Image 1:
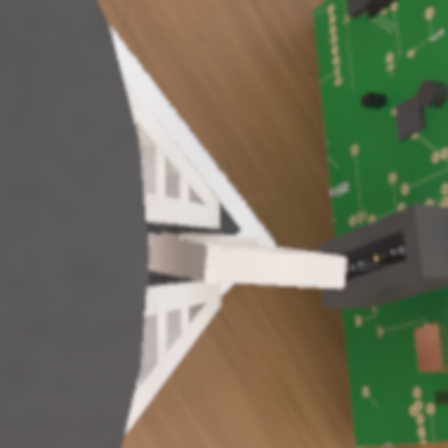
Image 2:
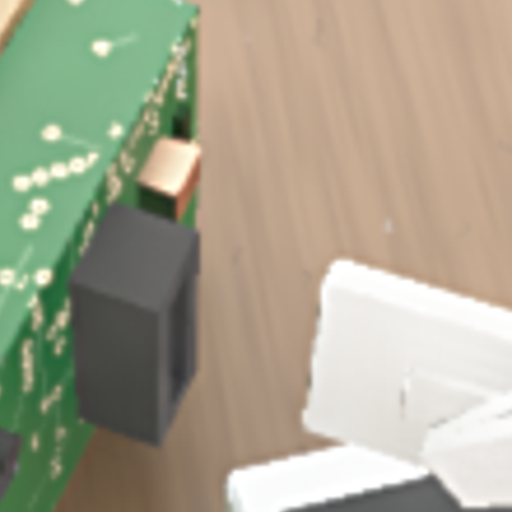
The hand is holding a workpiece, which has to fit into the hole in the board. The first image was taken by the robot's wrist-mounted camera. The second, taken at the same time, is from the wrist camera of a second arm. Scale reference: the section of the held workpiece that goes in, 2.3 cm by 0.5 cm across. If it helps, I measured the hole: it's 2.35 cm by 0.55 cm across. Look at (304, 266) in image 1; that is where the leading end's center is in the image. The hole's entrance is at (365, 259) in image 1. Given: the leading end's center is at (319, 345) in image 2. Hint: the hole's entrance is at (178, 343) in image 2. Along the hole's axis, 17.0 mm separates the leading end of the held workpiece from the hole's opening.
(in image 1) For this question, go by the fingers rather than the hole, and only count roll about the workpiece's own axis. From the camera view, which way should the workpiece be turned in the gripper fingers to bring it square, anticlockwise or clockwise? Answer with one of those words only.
anticlockwise
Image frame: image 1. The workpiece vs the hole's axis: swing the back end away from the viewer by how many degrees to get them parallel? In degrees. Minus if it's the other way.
3.3
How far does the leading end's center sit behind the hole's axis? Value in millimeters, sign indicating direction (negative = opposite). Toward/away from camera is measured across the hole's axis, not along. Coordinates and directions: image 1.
-6.0
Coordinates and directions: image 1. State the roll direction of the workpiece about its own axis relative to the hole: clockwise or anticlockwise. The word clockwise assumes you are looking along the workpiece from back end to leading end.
Clockwise
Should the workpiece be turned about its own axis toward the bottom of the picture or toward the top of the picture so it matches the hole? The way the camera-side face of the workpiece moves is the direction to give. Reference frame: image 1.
Up
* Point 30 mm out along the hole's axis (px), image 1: (221, 253)
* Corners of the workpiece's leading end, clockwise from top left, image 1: (269, 245), (347, 257), (344, 288), (266, 273)
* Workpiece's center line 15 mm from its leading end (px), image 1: (229, 260)
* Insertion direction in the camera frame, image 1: [0.89, 0.04, 0.45]
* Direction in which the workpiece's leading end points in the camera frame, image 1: [0.86, 0.06, 0.50]
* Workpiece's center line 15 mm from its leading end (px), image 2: (439, 384)
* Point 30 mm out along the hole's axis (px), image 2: (411, 425)
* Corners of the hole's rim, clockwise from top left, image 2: (187, 271), (186, 377), (170, 411), (169, 305)
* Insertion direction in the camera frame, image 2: [-0.91, -0.31, 0.27]
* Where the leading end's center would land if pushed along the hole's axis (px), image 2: (188, 299)
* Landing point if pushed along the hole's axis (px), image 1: (385, 268)
